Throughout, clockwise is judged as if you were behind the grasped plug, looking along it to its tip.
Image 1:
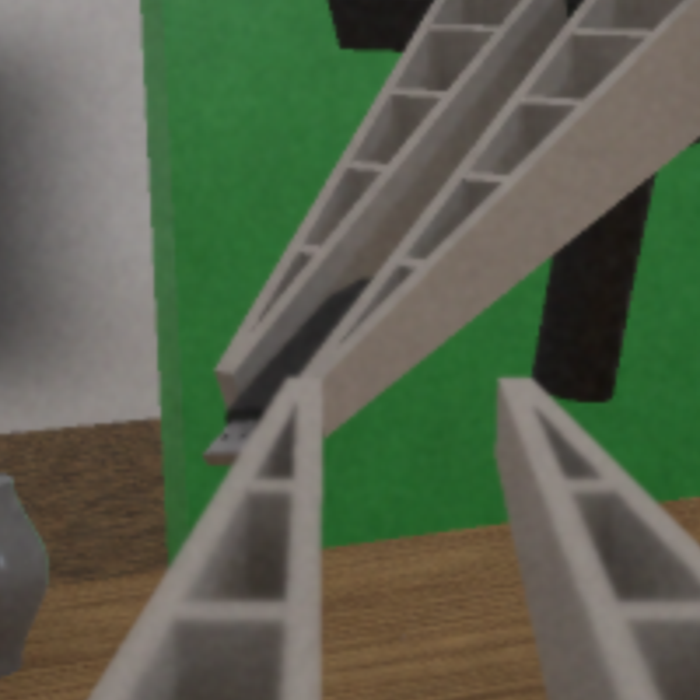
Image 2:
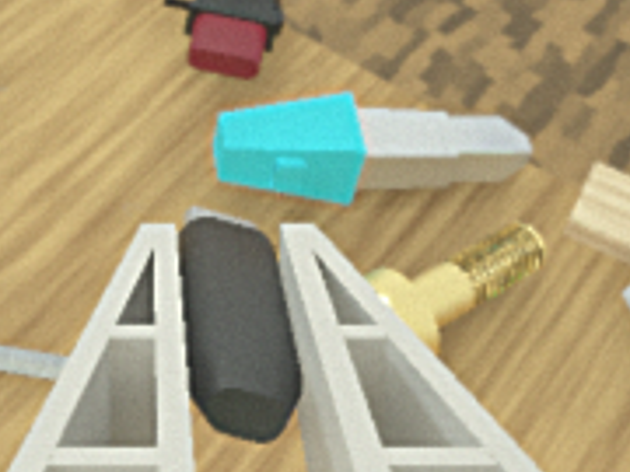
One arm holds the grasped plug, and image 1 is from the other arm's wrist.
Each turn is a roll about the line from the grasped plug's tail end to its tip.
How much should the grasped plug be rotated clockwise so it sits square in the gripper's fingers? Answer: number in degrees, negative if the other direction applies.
-17
